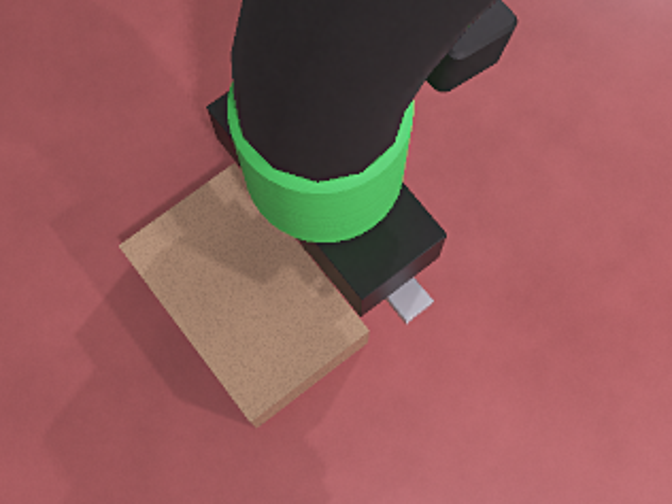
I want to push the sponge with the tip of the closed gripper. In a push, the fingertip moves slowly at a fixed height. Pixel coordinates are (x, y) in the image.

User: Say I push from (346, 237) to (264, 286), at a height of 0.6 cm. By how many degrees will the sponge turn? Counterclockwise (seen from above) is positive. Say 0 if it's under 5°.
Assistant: 0
